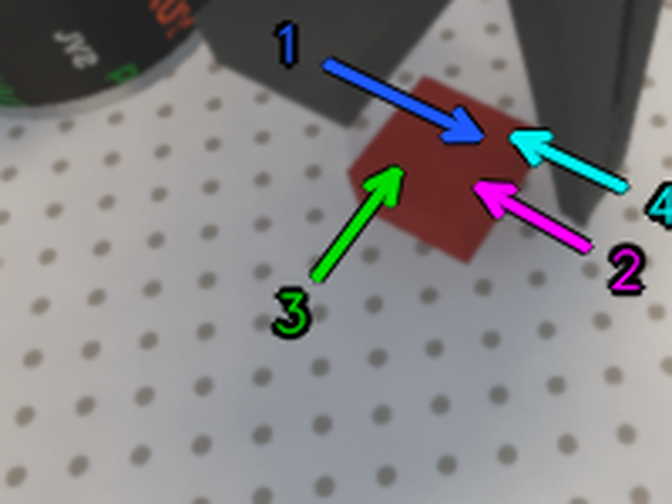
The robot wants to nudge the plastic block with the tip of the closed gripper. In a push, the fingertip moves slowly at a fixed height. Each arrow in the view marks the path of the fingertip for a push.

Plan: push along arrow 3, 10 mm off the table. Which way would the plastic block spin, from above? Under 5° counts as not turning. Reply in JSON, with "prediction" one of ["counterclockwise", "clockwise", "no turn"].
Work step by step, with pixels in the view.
The push goes from [317, 276] to [395, 172].
In the view, it goes mostly up.
The center of mass is at [444, 167]. Projected to the push's height, it's at [443, 160].
The push's line passes left of the center of mass.
Pushing up, left of the center of mass, turns it clockwise.
Answer: {"prediction": "clockwise"}
